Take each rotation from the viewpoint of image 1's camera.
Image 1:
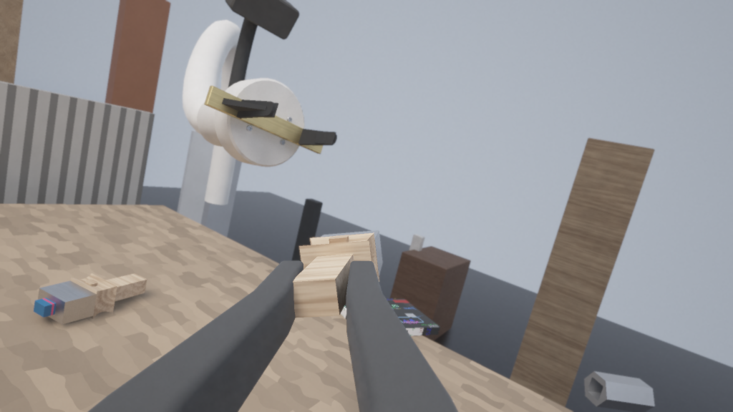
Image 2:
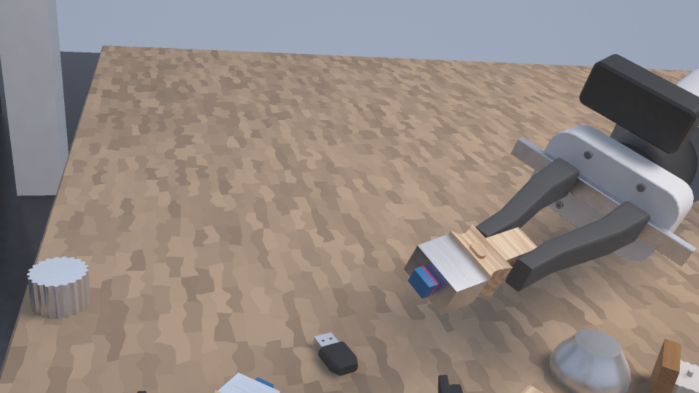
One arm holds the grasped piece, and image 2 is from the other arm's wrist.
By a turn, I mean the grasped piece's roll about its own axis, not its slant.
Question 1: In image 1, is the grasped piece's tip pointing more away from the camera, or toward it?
away
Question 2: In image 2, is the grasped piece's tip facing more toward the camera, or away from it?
toward
